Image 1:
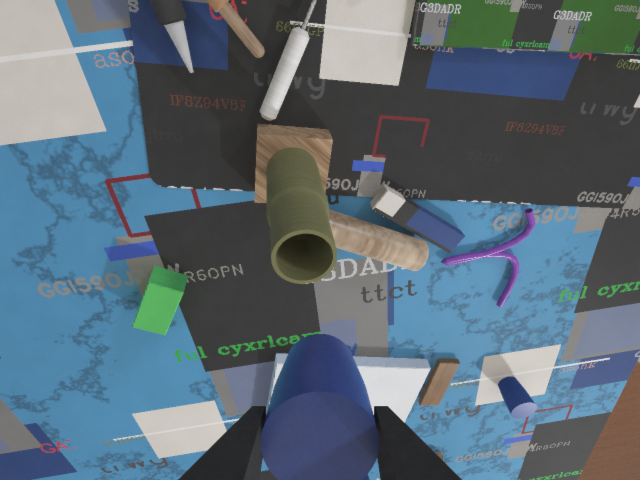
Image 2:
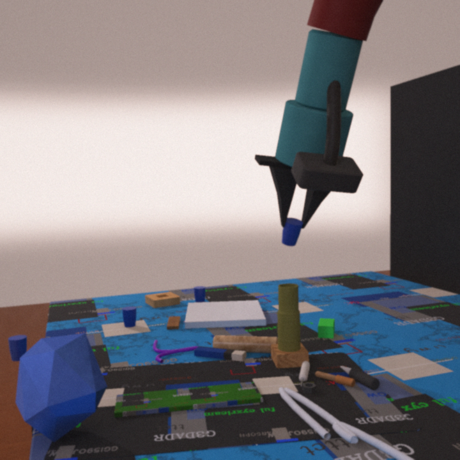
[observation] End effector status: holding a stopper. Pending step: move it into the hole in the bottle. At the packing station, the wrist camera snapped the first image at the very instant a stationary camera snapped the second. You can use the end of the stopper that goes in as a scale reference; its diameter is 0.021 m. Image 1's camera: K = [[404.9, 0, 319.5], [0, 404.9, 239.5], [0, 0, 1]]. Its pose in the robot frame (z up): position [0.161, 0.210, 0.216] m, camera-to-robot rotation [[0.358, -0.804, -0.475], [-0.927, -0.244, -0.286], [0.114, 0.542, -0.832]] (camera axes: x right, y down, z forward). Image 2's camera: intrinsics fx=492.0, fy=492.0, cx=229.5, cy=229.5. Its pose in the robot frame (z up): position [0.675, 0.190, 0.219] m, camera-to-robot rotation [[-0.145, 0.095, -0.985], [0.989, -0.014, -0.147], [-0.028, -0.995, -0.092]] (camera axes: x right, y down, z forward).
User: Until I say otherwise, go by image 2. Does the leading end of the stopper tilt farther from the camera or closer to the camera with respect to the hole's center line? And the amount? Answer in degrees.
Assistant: Farther, 17 degrees

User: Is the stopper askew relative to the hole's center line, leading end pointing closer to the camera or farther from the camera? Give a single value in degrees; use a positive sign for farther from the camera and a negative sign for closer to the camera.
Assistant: 17

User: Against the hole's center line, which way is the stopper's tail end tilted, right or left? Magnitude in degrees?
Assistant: Right, 12 degrees

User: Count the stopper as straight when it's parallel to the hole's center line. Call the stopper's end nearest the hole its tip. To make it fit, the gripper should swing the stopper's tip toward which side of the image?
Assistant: Right

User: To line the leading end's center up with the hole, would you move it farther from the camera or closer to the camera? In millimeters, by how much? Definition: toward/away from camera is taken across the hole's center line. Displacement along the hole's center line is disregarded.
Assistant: Farther, 3.4 mm
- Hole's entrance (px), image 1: (304, 257)
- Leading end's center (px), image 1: (320, 364)
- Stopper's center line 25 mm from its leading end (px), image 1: (320, 431)
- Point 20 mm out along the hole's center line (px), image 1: (309, 293)
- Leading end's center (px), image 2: (288, 243)
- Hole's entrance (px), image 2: (288, 285)
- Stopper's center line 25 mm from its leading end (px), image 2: (293, 224)
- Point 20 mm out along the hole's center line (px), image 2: (287, 269)
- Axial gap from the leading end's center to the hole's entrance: 52.3 mm
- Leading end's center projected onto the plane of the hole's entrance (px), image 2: (289, 286)
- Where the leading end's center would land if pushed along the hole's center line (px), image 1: (303, 249)
